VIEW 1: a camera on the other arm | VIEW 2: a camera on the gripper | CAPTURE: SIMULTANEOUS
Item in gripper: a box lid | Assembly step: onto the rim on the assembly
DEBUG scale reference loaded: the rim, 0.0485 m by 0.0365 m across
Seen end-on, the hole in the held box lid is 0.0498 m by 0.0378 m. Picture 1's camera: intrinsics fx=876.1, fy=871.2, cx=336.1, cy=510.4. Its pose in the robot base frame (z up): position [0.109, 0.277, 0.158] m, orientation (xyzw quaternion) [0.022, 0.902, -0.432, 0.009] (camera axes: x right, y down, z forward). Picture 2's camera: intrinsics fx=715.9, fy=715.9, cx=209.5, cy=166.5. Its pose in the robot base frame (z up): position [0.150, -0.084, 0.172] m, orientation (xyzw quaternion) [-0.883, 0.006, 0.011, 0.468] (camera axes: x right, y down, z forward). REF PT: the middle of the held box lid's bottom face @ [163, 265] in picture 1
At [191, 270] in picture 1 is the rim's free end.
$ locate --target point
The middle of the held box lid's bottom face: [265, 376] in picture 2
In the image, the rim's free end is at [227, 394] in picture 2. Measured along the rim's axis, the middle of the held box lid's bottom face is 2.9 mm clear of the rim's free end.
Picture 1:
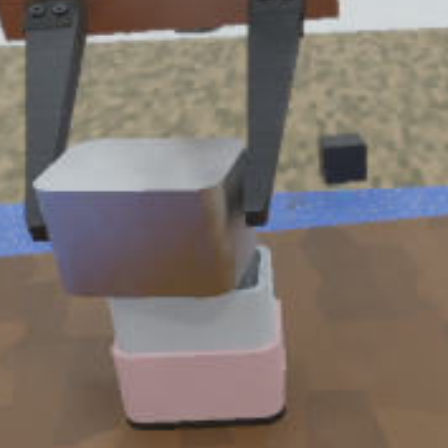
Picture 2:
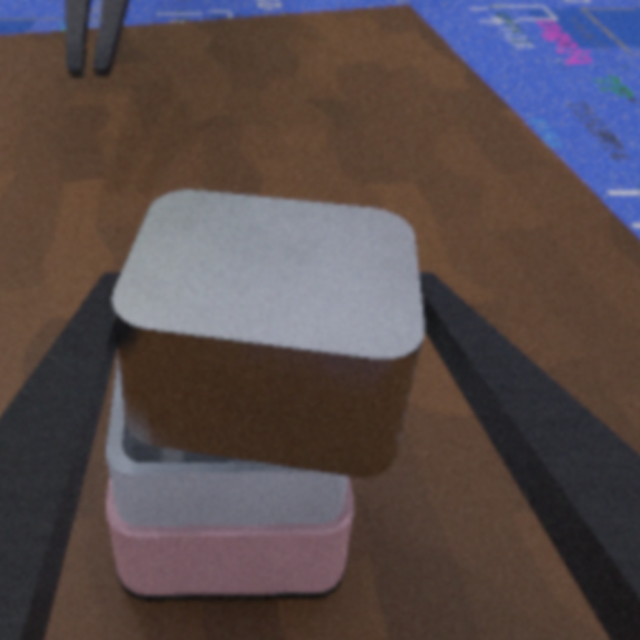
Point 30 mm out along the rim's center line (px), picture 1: [177, 173]
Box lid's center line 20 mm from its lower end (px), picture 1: [150, 202]
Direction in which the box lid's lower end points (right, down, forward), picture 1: [0.06, 0.75, 0.65]
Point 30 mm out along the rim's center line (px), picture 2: [225, 290]
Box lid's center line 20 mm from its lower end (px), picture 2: [269, 306]
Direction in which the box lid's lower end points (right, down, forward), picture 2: [0.00, 0.85, 0.53]
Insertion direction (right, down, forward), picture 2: [0.02, 0.83, 0.56]
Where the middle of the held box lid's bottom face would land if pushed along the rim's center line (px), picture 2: [264, 385]
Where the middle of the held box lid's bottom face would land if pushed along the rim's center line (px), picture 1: [164, 274]
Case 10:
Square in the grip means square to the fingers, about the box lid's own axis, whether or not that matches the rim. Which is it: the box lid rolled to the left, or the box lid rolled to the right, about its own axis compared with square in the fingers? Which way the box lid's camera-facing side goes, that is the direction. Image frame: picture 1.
Left
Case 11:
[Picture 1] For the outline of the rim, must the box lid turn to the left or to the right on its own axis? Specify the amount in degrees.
10° right
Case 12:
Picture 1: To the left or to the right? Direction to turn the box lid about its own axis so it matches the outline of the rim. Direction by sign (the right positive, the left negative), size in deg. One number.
10
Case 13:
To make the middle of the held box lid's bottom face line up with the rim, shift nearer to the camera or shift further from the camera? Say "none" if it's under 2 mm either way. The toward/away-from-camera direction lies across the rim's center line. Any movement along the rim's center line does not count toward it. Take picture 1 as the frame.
none
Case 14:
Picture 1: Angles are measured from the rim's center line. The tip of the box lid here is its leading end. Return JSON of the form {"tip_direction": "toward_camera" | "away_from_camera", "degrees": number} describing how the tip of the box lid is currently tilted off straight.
{"tip_direction": "away_from_camera", "degrees": 2}
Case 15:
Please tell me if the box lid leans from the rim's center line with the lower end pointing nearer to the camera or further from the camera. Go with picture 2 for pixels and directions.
Nearer
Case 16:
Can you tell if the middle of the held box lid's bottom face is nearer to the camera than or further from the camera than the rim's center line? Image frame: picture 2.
Further
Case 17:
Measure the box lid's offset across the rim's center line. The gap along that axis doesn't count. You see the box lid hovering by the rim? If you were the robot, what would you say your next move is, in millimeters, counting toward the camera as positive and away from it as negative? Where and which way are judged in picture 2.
+2 mm
